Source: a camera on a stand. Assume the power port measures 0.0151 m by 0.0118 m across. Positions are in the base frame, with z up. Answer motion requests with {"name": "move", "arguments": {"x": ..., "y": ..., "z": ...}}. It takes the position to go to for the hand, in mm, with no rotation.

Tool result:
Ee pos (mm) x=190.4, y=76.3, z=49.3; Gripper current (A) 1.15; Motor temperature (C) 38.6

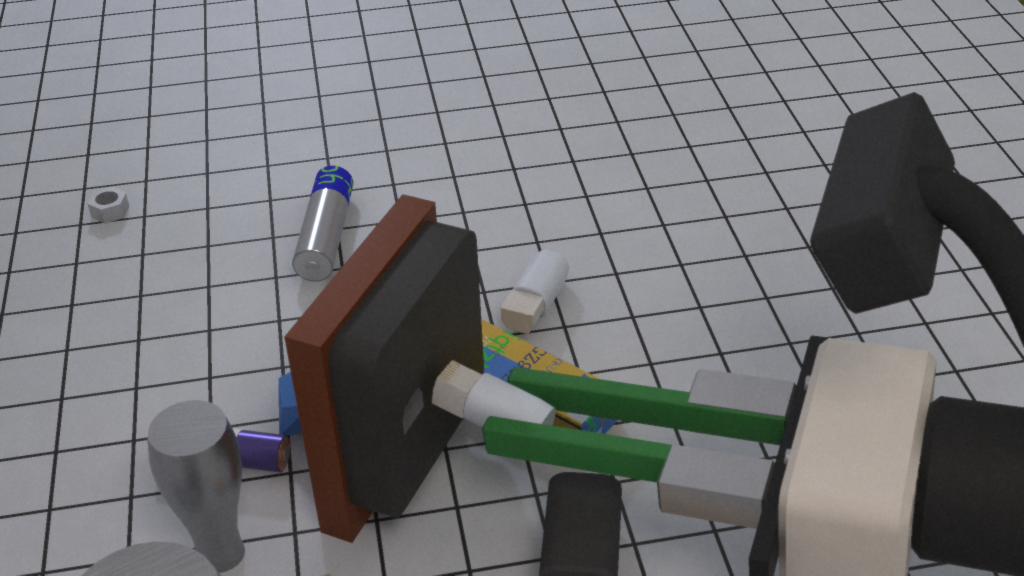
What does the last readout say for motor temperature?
38.6 C
